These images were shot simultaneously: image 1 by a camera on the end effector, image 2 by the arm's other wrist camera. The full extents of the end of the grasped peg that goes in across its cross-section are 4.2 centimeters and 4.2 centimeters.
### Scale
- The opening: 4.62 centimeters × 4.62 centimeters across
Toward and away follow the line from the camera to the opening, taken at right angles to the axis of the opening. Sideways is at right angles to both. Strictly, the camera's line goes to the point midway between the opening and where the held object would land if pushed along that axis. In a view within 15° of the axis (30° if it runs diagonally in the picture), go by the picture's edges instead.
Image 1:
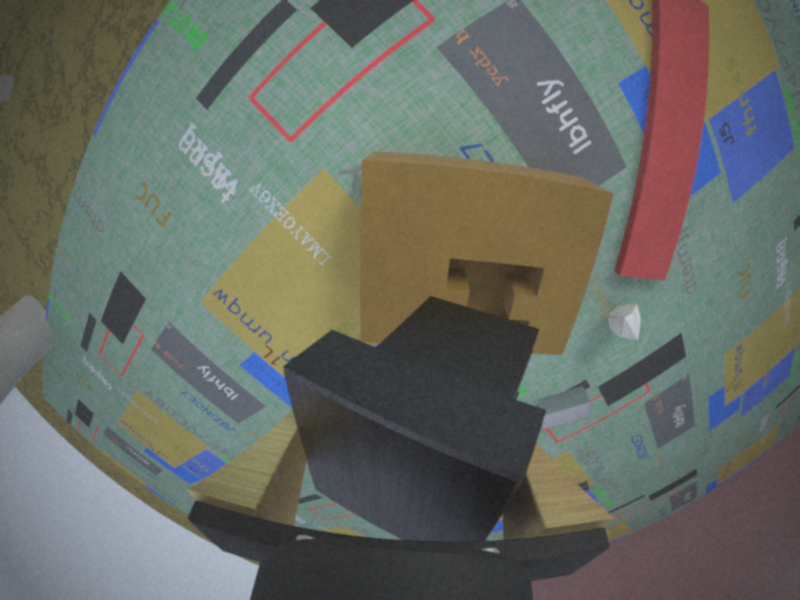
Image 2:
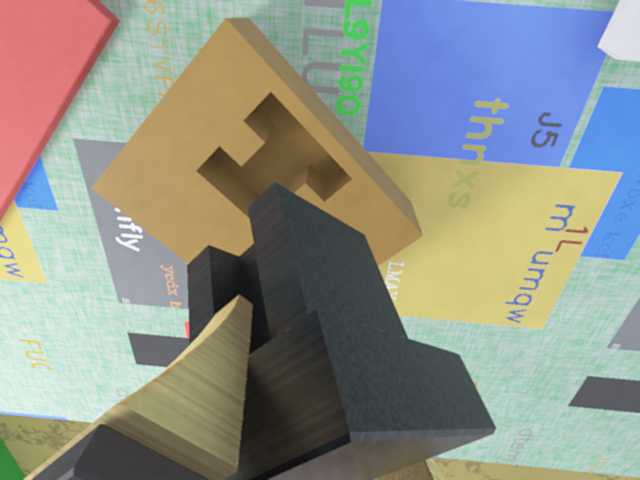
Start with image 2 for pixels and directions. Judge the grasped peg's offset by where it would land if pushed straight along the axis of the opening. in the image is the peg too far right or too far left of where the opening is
too far right
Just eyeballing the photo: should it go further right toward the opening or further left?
It should go further left.
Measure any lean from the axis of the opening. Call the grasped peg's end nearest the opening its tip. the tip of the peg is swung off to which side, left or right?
left
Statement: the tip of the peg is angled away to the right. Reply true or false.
false
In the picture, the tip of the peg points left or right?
left
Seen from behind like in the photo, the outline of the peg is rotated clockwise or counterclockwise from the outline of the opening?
counterclockwise
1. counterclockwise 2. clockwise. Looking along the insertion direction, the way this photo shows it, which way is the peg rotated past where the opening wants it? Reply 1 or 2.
1
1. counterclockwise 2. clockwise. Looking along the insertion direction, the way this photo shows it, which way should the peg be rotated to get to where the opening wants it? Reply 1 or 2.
2
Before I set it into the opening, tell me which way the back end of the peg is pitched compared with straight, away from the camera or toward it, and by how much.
Away from the camera by 13°
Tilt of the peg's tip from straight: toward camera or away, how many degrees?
Toward, 13°
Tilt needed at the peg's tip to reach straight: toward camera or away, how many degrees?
Away, 13°
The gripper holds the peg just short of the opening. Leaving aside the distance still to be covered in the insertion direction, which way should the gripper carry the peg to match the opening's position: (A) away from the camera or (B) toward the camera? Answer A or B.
B
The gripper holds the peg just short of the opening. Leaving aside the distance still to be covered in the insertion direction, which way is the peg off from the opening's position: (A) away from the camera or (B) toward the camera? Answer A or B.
A
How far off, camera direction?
6 mm too far from the camera.
